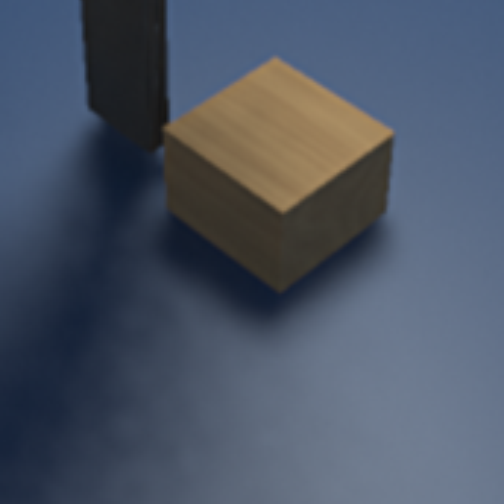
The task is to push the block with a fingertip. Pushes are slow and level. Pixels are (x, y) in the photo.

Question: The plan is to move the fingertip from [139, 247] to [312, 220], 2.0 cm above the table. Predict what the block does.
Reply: It slides, and turns counterclockwise by about 20° (seen from above).
